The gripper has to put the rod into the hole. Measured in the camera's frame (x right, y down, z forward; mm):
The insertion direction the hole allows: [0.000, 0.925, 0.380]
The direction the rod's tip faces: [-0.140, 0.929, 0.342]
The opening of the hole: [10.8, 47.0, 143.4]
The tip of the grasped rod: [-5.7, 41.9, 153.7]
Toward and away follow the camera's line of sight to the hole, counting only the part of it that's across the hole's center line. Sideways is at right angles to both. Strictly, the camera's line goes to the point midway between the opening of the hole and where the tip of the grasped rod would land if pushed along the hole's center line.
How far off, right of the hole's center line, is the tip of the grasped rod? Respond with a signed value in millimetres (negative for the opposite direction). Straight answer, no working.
-16.8
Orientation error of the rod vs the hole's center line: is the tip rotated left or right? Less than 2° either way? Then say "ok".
Left
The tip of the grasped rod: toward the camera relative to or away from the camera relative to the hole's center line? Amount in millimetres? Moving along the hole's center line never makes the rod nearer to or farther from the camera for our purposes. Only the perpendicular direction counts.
11.2 mm away
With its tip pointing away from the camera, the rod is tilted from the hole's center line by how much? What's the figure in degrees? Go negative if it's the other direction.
-2
